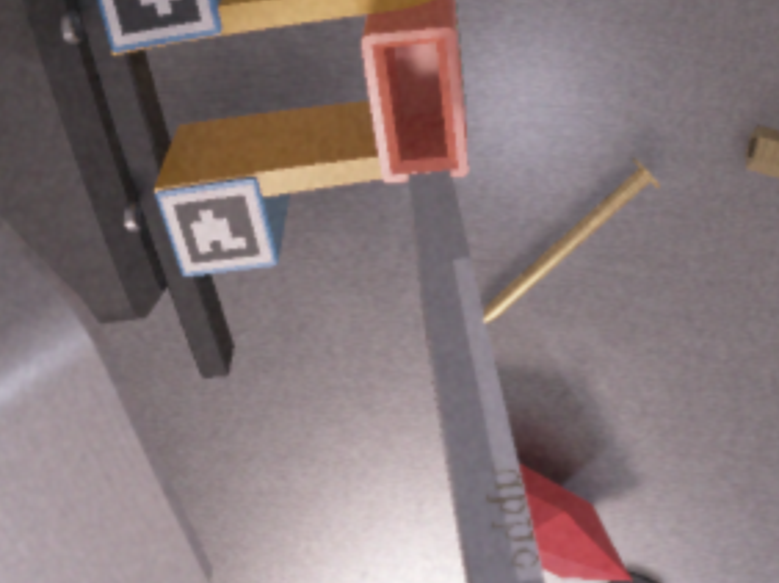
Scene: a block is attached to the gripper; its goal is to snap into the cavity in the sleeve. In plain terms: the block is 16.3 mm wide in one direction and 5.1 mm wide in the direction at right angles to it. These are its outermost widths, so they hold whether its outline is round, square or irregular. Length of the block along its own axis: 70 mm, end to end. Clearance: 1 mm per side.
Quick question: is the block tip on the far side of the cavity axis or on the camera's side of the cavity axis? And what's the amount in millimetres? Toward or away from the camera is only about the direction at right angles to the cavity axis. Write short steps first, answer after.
Tip at (433, 226), cavity at (416, 108)
Gap along the axis ≈ 21.2 mm
Pushed straight in, it lands at (434, 139)
Its miss has a component of 30.8 px away from the camera
Scale that way ≈ 6.2 px/mm
Offset = 30.8 / 6.2 = 5.0 mm
Answer: far side, 5.0 mm
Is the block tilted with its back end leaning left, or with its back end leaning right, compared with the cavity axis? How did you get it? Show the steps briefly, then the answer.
Tip at (433, 226)
50 mm back along its center line: (494, 553)
If it were straight, that would be at (432, 571)
The difference has a component of 60.7 px right
At about 11.81 px/mm, that's 60.7 / 11.81 = 5.1 mm
Its back end leans asin(5.1 / 50) = 6° that way, so its tip points left
Answer: right
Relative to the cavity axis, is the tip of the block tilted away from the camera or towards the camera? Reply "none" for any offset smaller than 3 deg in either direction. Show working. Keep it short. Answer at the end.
If it were straight, the block would be seen about 35° from end-on
It's seen about 33° from end-on
Its back end leans 35 - 33 = 2° towards the camera, so its tip points away from the camera
Answer: none
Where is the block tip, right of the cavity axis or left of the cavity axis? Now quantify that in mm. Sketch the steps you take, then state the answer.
Tip at (433, 226), cavity at (416, 108)
Gap along the axis ≈ 21.2 mm
Pushed straight in, it lands at (434, 139)
Its miss has a component of 18.9 px right
Scale that way ≈ 7.16 px/mm
Offset = 18.9 / 7.16 = 2.6 mm
Answer: right, 2.6 mm
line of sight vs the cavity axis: 28 deg
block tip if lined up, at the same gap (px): (412, 192)
